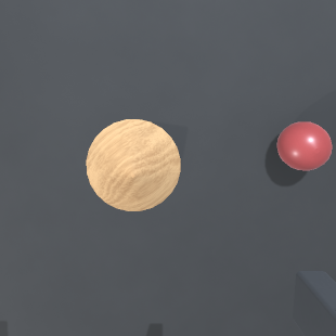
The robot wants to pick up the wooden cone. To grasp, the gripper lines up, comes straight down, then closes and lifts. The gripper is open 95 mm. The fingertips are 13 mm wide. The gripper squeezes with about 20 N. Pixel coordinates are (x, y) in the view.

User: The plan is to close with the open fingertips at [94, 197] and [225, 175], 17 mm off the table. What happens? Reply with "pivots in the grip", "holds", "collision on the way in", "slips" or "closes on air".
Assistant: slips
